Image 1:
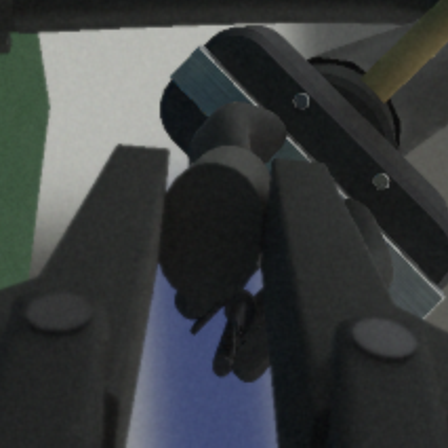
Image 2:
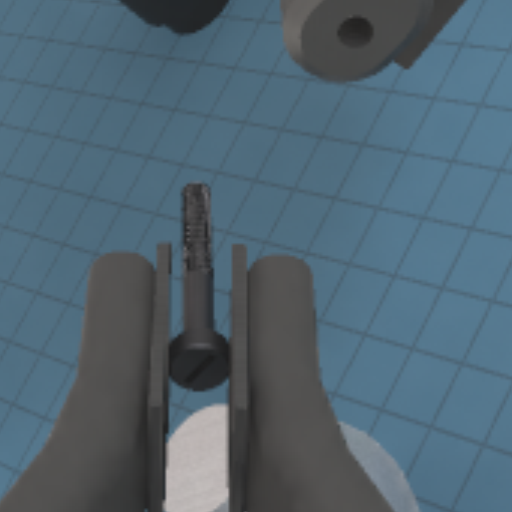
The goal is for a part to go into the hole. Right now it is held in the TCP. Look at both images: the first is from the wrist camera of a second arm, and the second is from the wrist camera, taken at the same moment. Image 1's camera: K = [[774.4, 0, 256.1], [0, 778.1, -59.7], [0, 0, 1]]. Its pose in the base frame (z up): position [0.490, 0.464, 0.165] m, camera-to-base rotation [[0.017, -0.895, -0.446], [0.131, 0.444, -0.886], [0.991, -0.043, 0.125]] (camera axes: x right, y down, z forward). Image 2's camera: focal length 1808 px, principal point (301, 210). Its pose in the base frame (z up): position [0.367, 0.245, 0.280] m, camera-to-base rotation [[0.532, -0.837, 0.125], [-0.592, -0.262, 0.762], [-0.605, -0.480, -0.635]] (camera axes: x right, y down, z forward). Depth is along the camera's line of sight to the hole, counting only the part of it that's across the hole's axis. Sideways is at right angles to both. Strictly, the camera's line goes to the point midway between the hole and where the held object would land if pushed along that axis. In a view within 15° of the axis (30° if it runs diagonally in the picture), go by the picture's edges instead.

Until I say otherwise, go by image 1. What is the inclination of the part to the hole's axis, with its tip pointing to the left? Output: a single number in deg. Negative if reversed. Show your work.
Tip at (221, 366)
20 mm back along its center line: (236, 318)
If it were straight, that would be at (237, 319)
The difference has a component of 1.0 px to the left
At about 5.98 px/mm, that's 1.0 / 5.98 = 0.2 mm
Its tail end leans asin(0.2 / 20) = 1° that way, so its tip points to the right
Answer: -1
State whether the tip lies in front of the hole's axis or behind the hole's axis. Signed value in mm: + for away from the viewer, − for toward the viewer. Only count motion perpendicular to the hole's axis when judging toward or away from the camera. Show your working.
Image 1: tip at (221, 366), hole at (226, 207)
Image 2: tip at (196, 192), hole at (355, 32)
Let g be the gap along the axis, d the offset away from image 1's camera, and s the offset to the right in image 1
s ≈ 8.5 mm
In image 1 it looks -18.2 mm out along the axis: 0.23 g - 0.96 d + 0.16 s = -18.2
In image 2 it looks 13.5 mm out along the axis: 0.51 g + 0.74 d - 0.45 s = 13.5
Solving: g = 3.3 mm, d = 21.2 mm
Answer: +21.2
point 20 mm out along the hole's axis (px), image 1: (241, 184)
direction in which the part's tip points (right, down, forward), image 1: [-0.08, -0.13, -0.99]
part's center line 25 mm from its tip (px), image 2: (199, 353)
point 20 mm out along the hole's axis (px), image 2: (372, 146)
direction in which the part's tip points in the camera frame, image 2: [-0.06, -0.58, 0.81]
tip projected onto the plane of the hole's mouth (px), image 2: (195, 172)
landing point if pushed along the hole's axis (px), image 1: (218, 376)
